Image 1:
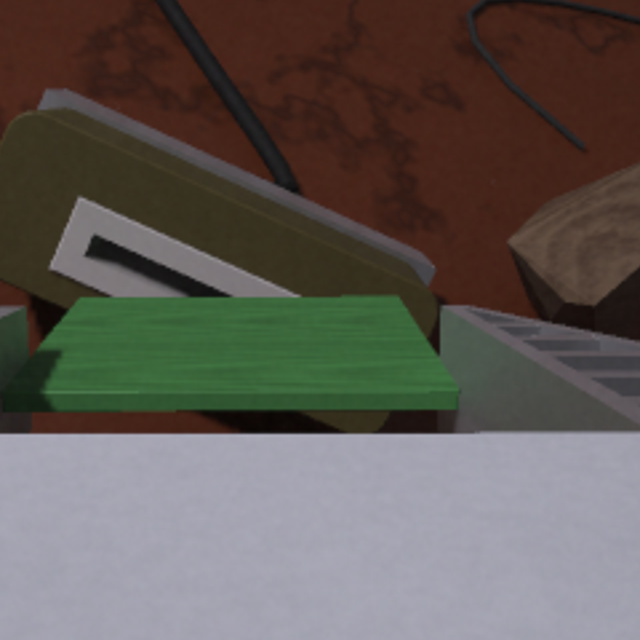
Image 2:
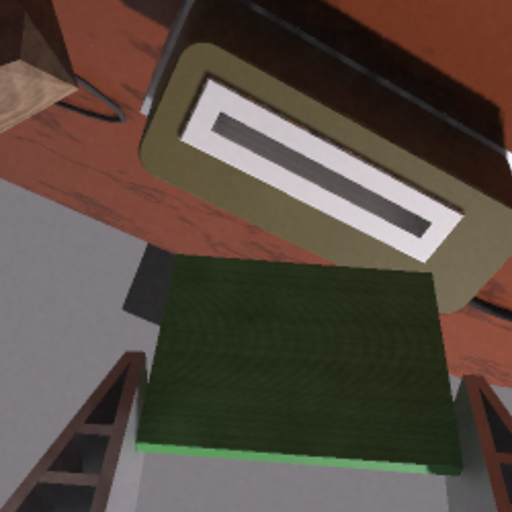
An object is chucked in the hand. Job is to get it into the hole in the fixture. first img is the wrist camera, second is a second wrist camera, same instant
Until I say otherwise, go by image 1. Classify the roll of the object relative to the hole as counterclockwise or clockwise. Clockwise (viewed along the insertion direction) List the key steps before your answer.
Across its leading end, its midline runs from (80, 305) to (398, 303)
Matched to the hole, that would run from (92, 238) to (381, 368)
So it's rolled about 25° counterclockwise
=> counterclockwise
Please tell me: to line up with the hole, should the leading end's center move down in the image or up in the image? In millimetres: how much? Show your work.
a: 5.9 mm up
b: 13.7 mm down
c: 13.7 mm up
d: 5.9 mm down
Leading end at (239, 304), hole at (220, 304)
Gap along the axis ≈ 27.1 mm
Pushed straight in, it lands at (243, 274)
Its miss has a component of 29.5 px up in the image
Scale that way ≈ 4.99 px/mm
Offset = 29.5 / 4.99 = 5.9 mm
=> d
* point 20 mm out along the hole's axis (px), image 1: (214, 328)
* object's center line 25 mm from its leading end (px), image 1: (235, 340)
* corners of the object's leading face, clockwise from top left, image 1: (79, 297), (398, 296), (397, 310), (80, 312)
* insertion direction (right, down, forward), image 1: [0.02, -0.21, 0.98]
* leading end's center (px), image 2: (303, 267)
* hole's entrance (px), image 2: (326, 178)
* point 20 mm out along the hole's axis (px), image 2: (327, 226)
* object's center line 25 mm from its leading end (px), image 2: (301, 345)
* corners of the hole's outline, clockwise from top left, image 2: (220, 111), (432, 222), (420, 238), (210, 130)
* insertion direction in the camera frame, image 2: [0.05, -0.74, 0.68]
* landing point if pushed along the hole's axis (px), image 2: (303, 200)
